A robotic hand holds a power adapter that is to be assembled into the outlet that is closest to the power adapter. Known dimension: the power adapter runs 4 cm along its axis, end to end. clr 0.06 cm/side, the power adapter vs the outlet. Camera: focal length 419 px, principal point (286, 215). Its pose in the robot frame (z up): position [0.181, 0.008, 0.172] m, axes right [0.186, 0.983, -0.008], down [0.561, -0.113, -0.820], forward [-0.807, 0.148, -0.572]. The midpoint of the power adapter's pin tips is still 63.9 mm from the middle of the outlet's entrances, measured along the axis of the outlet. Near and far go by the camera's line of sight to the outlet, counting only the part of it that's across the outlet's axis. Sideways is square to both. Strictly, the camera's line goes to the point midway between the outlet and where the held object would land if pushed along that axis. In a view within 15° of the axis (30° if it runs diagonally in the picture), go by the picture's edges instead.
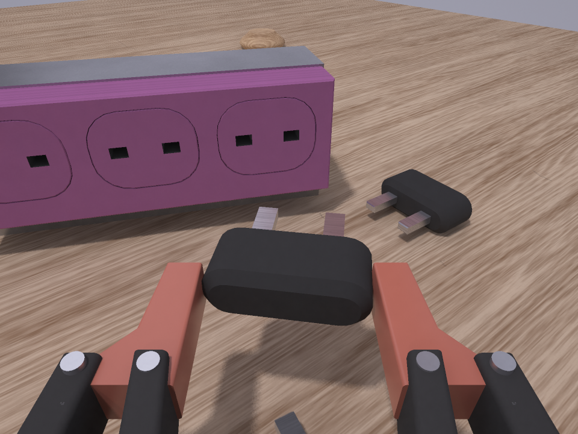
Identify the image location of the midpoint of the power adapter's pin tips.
(301, 214)
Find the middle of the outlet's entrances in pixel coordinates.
(267, 138)
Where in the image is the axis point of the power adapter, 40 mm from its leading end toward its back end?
(283, 305)
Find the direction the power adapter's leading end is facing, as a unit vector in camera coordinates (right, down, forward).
[0.15, -0.58, 0.80]
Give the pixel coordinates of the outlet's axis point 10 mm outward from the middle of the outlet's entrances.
(272, 147)
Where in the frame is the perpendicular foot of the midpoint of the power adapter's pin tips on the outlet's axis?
(303, 216)
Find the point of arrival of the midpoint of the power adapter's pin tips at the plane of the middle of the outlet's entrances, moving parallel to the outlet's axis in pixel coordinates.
(266, 136)
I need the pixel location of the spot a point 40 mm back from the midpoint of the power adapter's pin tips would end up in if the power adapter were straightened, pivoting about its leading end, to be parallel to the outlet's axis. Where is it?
(340, 301)
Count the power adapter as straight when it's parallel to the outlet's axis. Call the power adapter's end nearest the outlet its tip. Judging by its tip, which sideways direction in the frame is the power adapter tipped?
Right
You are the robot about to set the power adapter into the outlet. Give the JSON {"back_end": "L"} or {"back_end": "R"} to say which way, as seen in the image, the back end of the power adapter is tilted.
{"back_end": "L"}
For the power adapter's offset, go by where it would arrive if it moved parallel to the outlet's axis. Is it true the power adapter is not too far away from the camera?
Yes
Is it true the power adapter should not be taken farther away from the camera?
No
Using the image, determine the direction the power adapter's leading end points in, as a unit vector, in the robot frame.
[-0.94, 0.33, 0.02]
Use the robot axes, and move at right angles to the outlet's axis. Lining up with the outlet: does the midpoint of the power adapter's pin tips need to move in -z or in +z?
-z
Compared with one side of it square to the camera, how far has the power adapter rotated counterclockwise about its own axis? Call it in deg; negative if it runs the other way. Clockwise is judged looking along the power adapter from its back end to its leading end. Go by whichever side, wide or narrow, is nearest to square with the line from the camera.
8
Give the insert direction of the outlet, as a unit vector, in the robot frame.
[-1.00, -0.03, 0.00]
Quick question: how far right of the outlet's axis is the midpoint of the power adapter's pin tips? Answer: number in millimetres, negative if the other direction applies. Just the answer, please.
0
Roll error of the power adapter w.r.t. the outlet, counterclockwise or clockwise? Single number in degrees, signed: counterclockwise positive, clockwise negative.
0
